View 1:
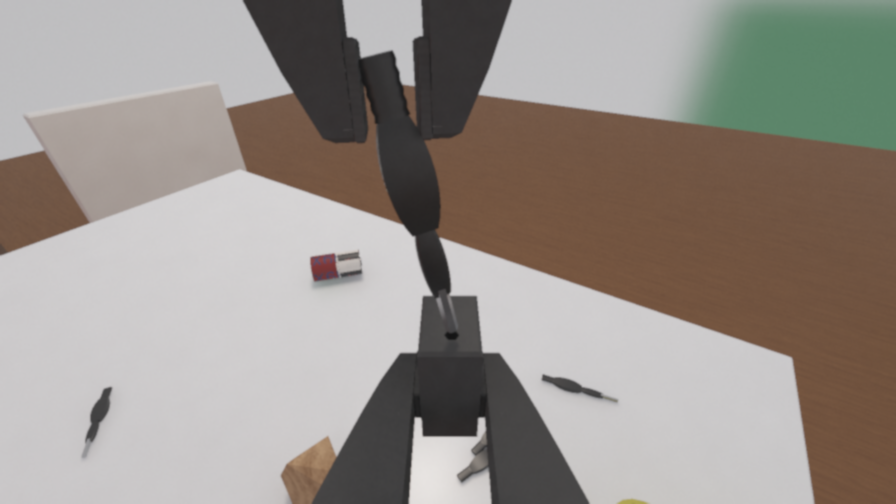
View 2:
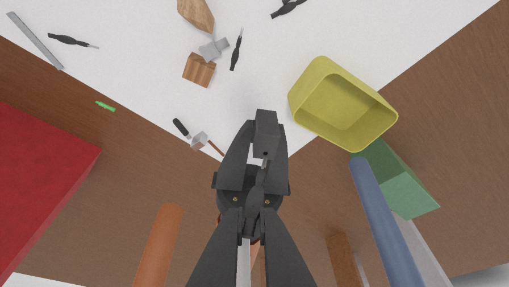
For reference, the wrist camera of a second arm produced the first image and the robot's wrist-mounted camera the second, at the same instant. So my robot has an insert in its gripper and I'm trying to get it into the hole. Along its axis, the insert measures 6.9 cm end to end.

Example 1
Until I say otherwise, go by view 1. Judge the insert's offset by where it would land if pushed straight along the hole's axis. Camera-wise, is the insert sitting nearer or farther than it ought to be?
nearer
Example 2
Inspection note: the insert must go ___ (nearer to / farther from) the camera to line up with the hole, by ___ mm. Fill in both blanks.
Farther from, 1.4 mm
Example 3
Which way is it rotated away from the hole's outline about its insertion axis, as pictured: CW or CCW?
CCW
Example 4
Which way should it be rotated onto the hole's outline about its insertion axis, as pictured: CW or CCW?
CW
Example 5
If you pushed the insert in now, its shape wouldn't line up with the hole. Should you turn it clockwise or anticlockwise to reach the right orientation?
Turn it clockwise.
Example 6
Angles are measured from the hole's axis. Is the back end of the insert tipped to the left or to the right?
left
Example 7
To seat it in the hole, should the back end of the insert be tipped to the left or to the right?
right
